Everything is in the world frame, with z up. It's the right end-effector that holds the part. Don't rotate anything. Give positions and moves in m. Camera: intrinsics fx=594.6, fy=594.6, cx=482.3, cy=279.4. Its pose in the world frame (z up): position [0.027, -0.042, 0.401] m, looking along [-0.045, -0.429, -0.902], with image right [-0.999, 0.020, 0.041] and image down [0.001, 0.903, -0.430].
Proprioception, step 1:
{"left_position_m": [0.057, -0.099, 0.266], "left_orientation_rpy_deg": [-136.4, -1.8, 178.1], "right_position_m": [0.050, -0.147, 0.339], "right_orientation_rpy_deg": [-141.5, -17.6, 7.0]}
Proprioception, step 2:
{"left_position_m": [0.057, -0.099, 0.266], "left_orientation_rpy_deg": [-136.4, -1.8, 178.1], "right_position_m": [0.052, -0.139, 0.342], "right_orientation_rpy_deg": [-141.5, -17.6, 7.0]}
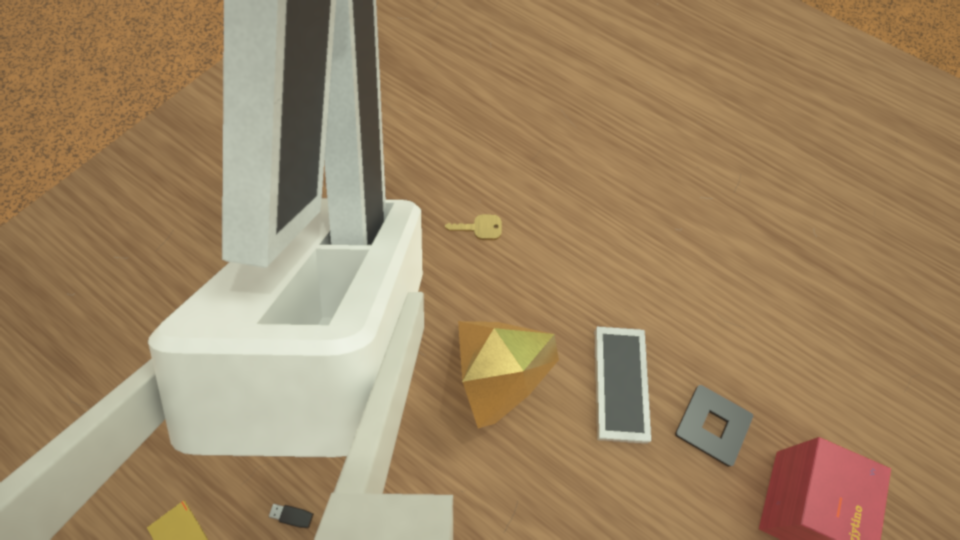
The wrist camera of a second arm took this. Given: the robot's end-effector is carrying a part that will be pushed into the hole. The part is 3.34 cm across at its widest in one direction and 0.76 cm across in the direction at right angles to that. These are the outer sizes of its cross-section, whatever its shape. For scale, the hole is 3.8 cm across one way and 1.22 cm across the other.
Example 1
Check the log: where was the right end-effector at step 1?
[0.050, -0.147, 0.339]
